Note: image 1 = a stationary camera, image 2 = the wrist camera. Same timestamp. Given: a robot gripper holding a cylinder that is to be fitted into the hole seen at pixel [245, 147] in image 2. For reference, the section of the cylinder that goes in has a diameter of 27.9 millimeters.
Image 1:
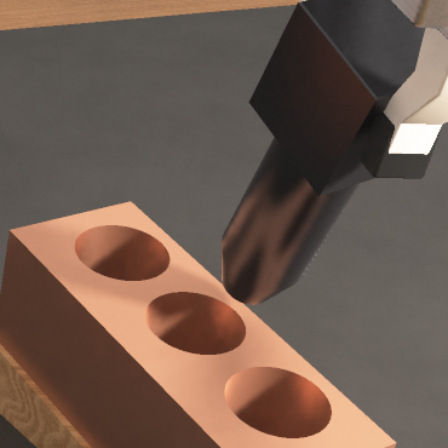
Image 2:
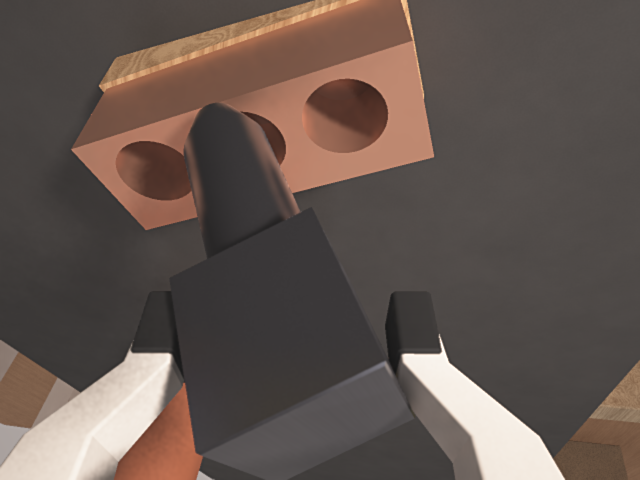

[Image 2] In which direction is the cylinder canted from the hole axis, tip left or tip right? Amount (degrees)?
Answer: 18° left
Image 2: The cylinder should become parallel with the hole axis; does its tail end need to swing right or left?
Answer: left
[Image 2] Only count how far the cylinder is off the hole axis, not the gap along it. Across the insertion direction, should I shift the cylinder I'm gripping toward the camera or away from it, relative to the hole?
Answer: I should shift it away from the camera.
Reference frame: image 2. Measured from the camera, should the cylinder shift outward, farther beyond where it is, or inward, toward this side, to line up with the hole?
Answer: Outward
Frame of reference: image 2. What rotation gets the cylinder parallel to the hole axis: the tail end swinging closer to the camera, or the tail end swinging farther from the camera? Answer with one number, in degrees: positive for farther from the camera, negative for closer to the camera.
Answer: 7
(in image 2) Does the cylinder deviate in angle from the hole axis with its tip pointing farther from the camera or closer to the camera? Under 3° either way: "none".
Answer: farther
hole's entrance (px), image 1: [195, 322]
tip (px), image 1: [246, 283]
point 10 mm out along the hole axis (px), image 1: [201, 297]
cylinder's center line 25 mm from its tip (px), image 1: [273, 236]
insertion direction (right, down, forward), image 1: [-0.14, 0.82, 0.56]
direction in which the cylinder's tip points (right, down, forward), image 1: [-0.23, 0.58, 0.78]
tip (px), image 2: [217, 124]
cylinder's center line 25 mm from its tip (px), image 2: [232, 166]
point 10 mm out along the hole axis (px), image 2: [242, 163]
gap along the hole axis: 10.0 mm
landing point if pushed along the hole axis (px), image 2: [221, 108]
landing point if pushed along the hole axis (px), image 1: [240, 308]
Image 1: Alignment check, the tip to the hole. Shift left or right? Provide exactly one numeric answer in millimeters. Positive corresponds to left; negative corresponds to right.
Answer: 12.6
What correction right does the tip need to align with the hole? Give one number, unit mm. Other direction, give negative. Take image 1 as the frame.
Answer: -12.6
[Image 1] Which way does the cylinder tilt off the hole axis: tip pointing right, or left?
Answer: left
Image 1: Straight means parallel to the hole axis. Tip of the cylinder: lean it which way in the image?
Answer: Right
